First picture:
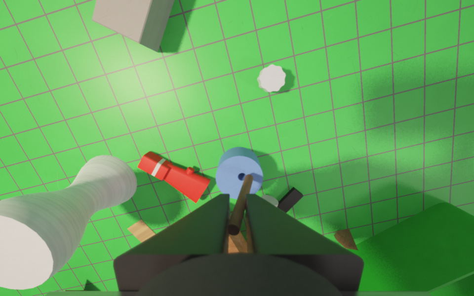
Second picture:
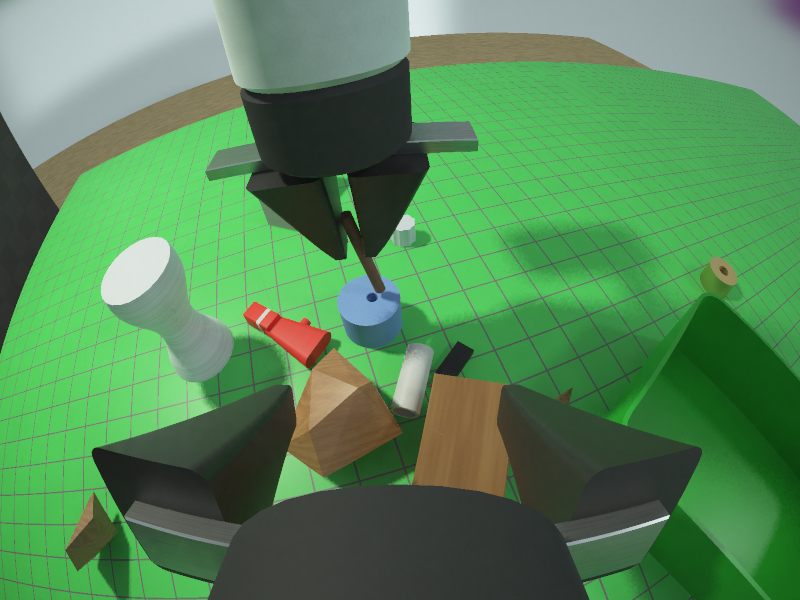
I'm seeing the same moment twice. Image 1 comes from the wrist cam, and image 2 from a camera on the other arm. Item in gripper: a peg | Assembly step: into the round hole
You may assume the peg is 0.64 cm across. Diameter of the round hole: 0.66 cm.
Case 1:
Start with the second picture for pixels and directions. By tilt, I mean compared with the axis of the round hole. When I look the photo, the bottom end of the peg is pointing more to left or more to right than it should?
right
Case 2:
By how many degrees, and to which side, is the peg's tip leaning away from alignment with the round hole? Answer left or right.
11 degrees, right
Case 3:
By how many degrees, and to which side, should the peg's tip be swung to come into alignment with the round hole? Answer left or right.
11 degrees, left
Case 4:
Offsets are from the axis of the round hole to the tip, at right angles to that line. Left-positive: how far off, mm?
-5.4 mm
